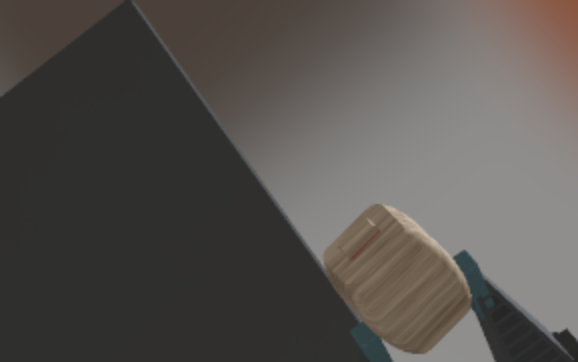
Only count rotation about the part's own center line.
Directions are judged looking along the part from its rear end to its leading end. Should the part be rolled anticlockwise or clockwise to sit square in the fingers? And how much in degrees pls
anticlockwise, 4 deg
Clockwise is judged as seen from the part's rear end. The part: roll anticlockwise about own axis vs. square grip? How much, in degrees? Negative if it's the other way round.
-4
